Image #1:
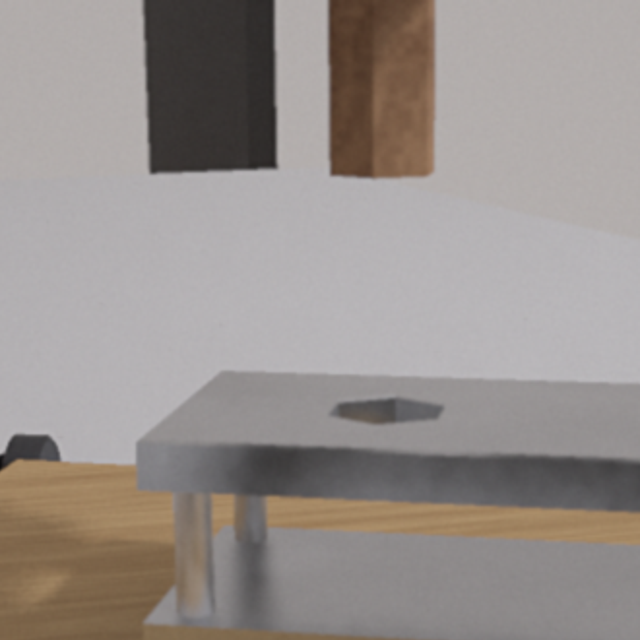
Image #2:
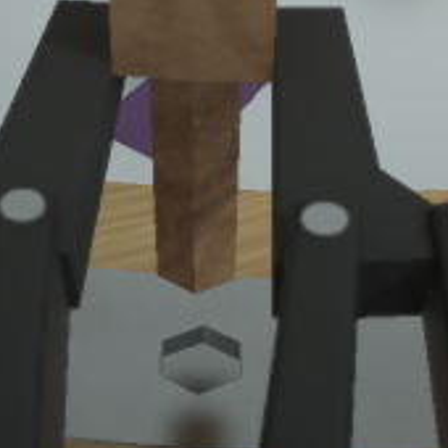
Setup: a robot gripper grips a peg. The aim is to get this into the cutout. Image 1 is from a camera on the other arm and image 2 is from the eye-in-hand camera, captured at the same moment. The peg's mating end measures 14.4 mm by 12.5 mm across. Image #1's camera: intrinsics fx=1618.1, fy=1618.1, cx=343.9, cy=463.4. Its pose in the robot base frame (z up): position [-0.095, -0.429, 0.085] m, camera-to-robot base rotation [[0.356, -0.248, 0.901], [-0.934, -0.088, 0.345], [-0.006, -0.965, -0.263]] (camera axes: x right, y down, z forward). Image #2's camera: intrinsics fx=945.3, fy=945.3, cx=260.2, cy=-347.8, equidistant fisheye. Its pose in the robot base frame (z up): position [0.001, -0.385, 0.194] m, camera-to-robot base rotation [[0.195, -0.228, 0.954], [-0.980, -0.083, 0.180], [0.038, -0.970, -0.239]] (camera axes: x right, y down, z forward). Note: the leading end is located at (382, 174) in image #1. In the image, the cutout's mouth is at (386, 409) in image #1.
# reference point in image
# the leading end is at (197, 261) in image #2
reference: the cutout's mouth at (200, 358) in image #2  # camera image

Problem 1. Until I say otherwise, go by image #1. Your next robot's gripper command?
It's lined up and straight, so guide it straight in.
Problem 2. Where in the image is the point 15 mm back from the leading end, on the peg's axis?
(382, 52)
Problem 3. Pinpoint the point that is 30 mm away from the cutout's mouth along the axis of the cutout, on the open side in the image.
(386, 180)
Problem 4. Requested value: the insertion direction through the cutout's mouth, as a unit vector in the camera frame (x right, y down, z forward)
[0.01, 0.96, 0.26]
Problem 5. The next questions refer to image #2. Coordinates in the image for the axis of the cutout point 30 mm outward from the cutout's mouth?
(200, 264)
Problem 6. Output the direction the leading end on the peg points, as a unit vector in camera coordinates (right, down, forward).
[-0.04, 0.97, 0.24]
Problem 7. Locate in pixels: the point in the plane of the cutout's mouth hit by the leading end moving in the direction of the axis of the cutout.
(197, 359)
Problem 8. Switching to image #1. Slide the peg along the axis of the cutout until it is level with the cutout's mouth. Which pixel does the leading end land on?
(382, 409)
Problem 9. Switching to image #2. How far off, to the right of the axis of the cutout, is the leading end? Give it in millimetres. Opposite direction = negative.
-0.5
